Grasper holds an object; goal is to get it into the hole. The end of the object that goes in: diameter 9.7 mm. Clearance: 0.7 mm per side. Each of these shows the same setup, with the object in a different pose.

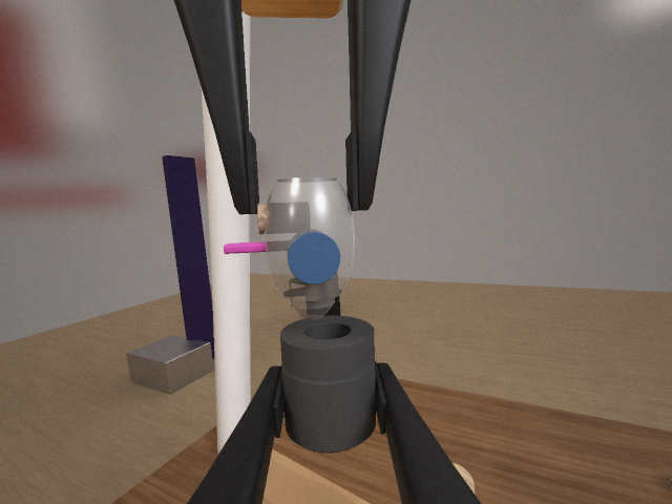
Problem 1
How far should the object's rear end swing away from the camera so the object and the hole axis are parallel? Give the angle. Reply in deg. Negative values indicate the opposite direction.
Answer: 0
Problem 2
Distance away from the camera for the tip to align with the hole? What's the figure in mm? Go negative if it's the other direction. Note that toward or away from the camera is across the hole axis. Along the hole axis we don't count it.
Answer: 4.4
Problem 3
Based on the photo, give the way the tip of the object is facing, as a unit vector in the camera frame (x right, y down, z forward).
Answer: [0.03, 0.99, 0.13]
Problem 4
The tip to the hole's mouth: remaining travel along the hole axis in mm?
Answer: 4.9 mm

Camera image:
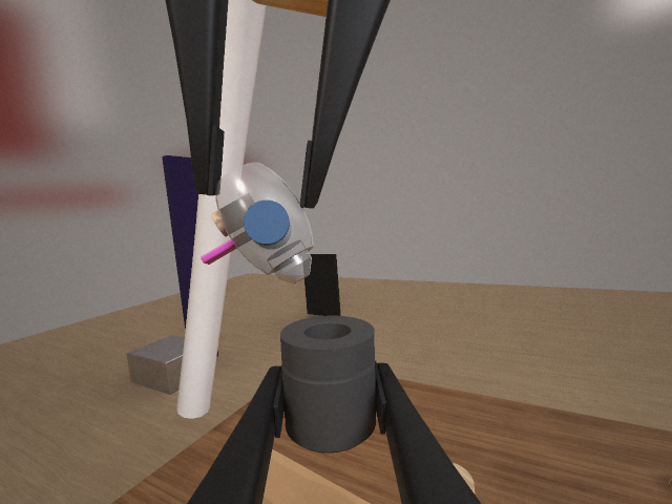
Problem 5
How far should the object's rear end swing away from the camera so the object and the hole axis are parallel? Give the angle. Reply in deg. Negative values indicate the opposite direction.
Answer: -13
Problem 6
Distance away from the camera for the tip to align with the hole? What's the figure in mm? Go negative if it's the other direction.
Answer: -5.3
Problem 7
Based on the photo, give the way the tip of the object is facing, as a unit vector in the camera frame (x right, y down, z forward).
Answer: [0.53, 0.85, -0.06]
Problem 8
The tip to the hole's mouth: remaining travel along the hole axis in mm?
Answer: 11.5 mm

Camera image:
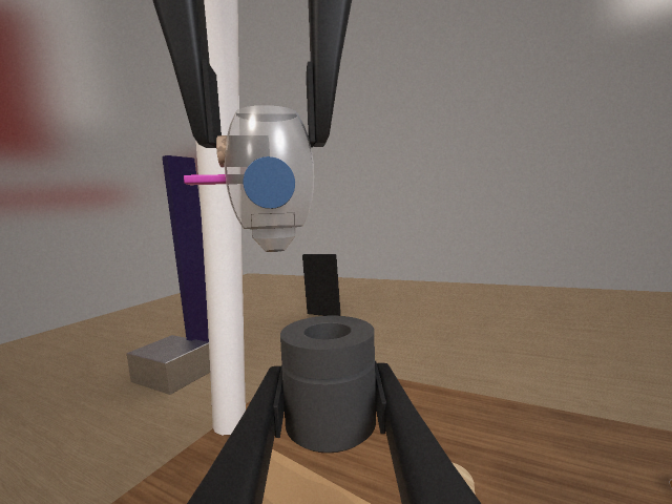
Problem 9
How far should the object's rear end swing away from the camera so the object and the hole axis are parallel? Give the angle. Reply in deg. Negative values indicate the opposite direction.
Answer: 0
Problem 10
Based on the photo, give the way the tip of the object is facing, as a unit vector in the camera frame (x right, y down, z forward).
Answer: [0.03, 0.99, 0.13]
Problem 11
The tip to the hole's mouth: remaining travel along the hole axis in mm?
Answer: 19.4 mm

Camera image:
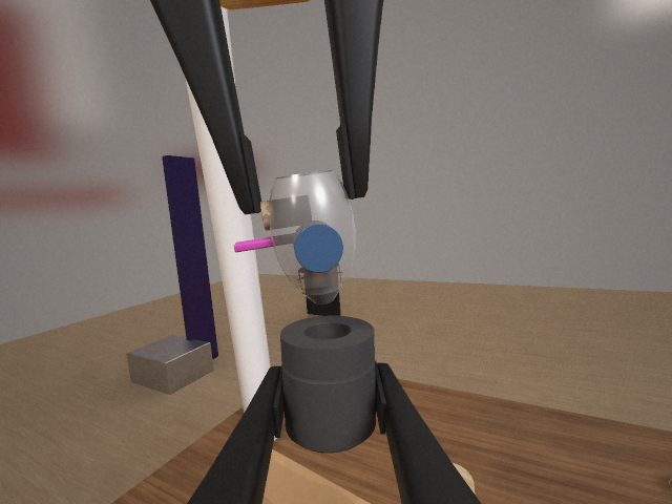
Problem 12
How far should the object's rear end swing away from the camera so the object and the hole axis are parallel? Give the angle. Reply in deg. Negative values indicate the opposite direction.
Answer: 3
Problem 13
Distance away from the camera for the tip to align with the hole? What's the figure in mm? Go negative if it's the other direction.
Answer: -1.5
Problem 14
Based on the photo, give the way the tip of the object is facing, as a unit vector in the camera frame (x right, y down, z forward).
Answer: [0.14, 0.97, 0.19]
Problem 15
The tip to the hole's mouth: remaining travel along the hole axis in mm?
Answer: 6.7 mm

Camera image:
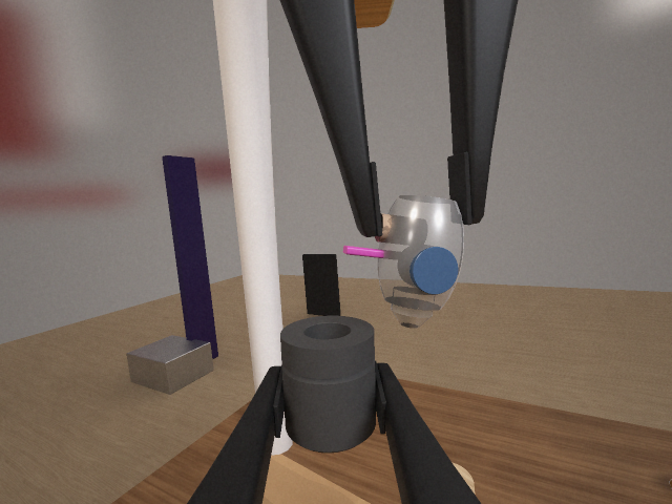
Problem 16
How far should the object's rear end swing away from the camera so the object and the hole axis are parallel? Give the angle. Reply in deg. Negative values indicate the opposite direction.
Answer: -4
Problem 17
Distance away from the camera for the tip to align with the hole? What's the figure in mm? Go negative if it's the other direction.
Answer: -1.7
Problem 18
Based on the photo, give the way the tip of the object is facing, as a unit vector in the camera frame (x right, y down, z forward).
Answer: [-0.12, 0.99, 0.06]
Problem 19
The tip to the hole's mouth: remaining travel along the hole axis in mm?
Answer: 0.5 mm

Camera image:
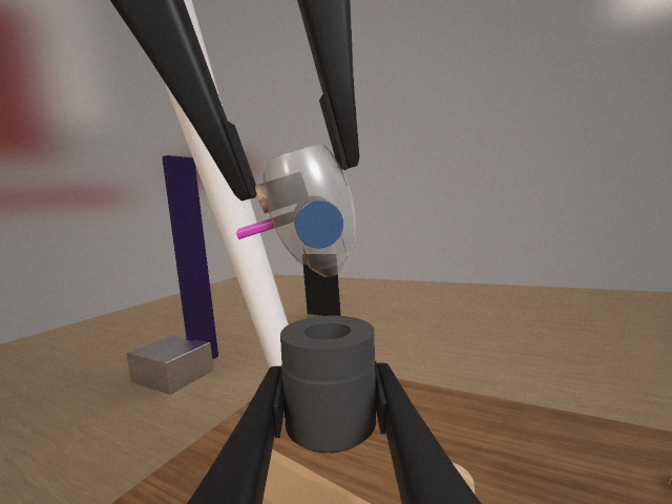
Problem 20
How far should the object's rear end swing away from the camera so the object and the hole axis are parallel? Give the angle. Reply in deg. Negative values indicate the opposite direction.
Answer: 10
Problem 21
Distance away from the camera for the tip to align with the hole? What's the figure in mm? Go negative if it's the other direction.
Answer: -4.3
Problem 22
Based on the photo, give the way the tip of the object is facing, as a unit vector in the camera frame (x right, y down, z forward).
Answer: [0.28, 0.92, 0.29]
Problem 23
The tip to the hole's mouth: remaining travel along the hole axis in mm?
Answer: 12.8 mm

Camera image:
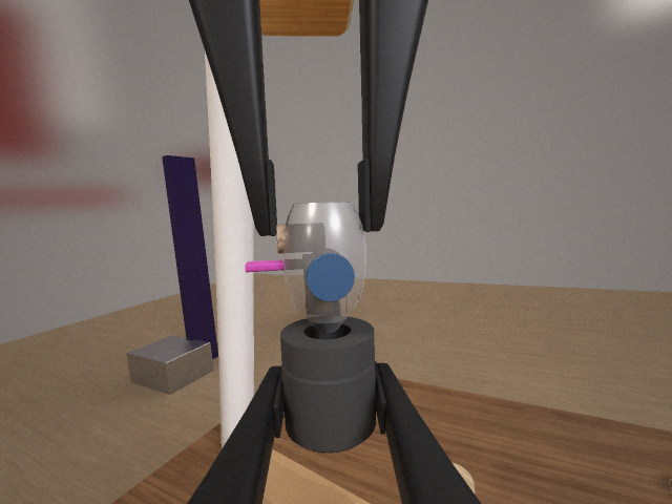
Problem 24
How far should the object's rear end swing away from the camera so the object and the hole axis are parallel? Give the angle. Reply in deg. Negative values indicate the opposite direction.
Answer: 0
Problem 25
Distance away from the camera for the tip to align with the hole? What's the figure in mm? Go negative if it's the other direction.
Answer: 0.0
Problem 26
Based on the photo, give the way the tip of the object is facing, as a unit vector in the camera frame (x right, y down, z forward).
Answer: [0.03, 0.99, 0.13]
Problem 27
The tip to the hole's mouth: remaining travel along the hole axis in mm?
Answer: 0.2 mm

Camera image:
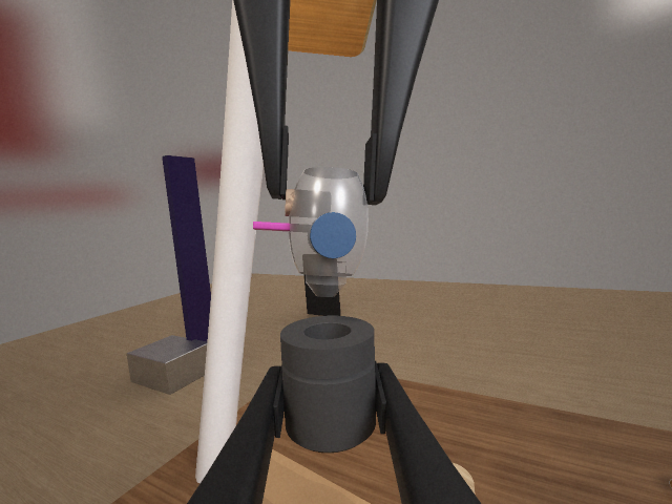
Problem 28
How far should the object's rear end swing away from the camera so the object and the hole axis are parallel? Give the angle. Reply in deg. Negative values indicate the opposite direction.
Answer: -6
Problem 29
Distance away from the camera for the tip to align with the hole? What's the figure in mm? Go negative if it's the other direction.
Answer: -3.2
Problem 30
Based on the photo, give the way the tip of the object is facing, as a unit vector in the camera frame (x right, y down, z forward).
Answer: [-0.05, 1.00, 0.01]
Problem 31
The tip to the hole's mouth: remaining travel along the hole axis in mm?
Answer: 7.5 mm
